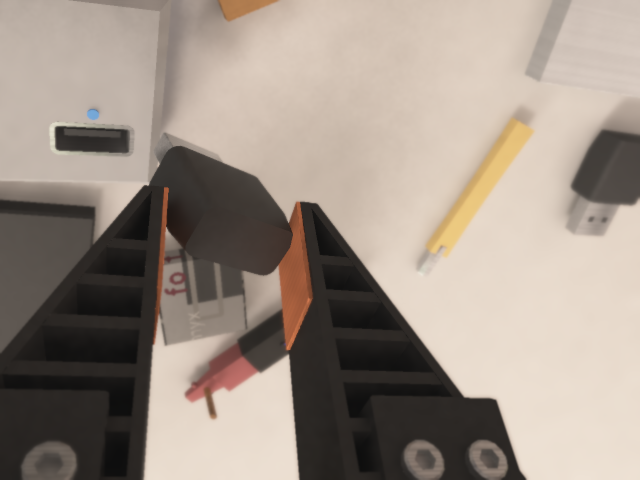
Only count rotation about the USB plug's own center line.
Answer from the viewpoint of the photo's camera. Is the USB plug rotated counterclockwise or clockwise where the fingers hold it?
clockwise
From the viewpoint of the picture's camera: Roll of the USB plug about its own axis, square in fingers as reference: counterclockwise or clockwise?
clockwise
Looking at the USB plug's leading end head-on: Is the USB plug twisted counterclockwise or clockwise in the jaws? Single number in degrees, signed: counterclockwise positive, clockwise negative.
23
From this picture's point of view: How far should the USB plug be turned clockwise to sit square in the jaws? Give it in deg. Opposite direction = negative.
-23
